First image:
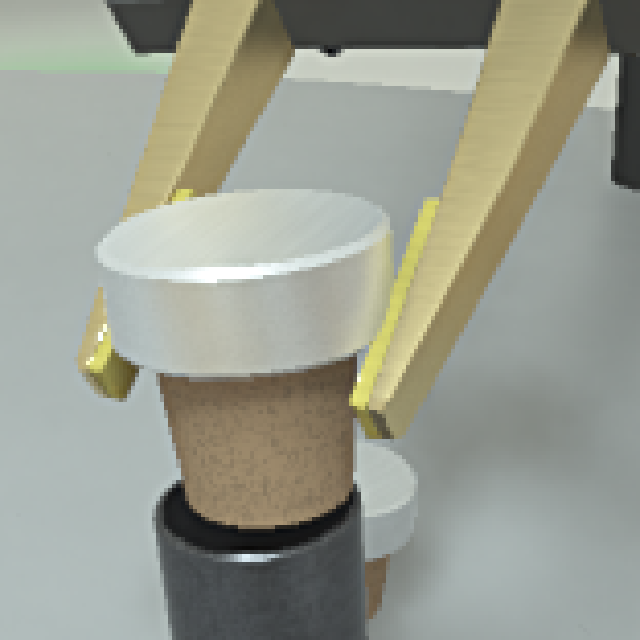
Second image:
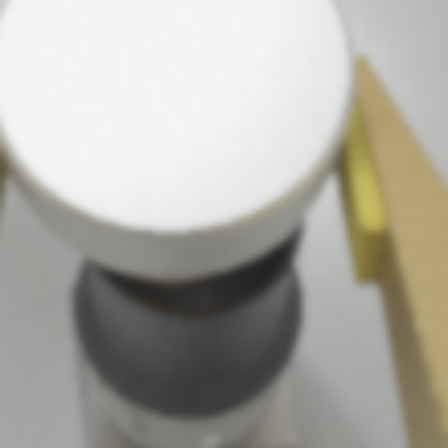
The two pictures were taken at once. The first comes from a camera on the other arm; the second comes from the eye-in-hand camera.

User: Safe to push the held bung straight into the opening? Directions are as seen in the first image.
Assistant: Not yet. Shift the held bung 2.1 mm left and 2.1 mm farther from the camera. Then guide it straight in.
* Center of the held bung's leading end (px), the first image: (269, 484)
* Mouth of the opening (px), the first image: (256, 502)
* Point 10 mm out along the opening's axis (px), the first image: (250, 440)
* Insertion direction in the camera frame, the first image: [0.14, 0.86, 0.50]
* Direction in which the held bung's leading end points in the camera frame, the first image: [0.14, 0.86, 0.50]
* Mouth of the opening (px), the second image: (192, 208)
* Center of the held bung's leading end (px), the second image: (171, 193)
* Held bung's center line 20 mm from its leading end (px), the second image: (170, 131)
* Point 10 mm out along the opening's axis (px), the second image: (194, 181)
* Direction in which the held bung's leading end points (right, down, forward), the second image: [-0.01, 0.48, 0.88]
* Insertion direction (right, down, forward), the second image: [-0.01, 0.48, 0.88]
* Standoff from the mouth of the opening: 3.9 mm
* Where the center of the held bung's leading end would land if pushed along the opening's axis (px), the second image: (171, 203)
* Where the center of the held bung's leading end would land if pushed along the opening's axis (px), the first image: (271, 507)
